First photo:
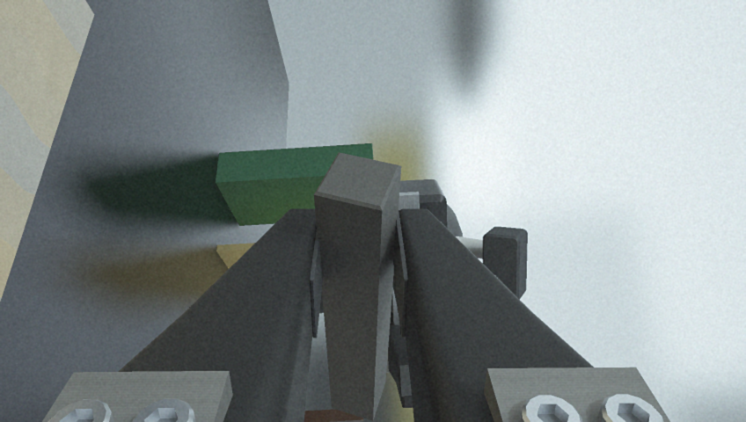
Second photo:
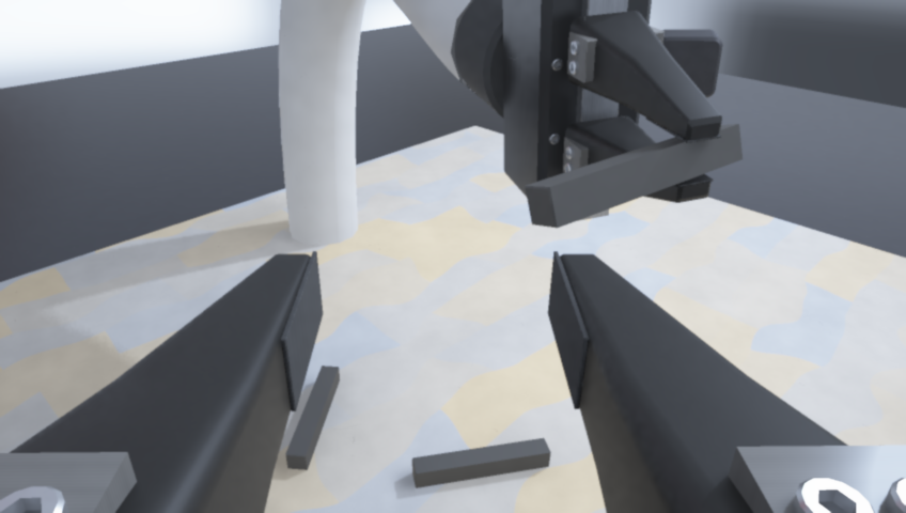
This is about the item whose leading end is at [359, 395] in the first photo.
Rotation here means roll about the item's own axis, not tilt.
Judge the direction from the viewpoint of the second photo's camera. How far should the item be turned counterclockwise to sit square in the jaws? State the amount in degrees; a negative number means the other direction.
-18.6
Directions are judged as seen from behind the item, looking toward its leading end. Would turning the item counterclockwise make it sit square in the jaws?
yes
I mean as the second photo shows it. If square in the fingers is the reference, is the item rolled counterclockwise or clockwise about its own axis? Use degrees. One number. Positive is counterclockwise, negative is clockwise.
18.6
